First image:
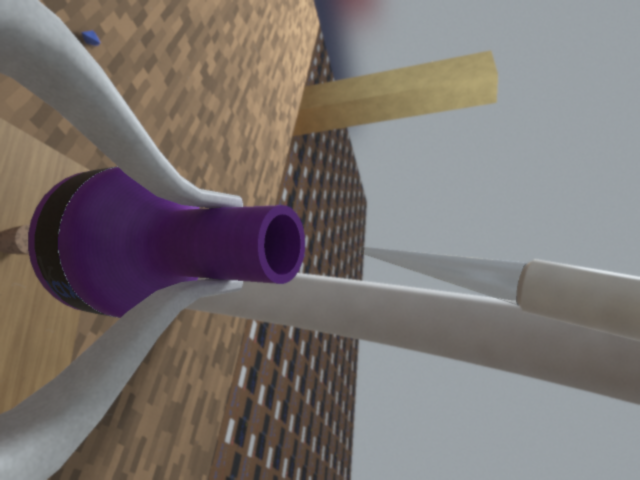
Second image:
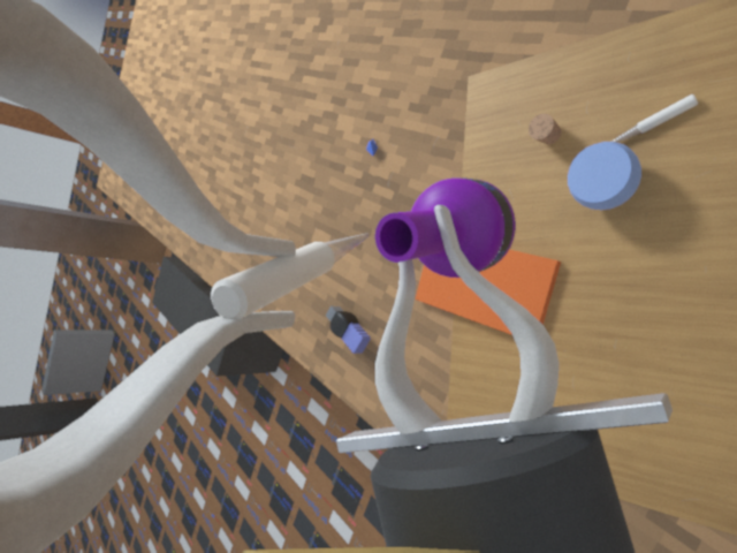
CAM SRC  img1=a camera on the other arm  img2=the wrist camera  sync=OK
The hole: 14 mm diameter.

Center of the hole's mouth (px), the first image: (283,244)
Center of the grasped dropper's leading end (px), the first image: (360,249)
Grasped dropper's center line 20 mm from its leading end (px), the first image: (449,268)
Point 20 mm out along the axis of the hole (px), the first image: (361,245)
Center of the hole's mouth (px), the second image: (395,237)
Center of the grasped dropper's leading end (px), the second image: (367,235)
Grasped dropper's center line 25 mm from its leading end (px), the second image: (334,250)
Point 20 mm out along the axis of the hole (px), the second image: (365,242)
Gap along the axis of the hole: 18.6 mm
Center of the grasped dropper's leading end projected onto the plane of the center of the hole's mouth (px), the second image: (395,231)
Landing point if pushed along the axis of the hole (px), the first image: (288,248)
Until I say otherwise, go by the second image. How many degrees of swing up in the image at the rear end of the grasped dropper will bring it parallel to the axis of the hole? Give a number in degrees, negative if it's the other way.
7
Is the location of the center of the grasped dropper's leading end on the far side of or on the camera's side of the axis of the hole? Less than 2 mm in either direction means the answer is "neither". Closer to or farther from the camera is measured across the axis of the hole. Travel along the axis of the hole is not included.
neither
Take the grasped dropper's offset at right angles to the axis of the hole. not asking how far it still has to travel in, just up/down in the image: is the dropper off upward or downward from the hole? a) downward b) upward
b
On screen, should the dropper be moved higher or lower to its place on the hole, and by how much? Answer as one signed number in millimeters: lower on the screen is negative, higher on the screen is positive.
-2.3 mm
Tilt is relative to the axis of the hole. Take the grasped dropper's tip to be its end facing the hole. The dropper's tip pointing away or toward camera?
away
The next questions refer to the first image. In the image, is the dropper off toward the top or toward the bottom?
Bottom
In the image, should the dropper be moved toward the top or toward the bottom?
Top
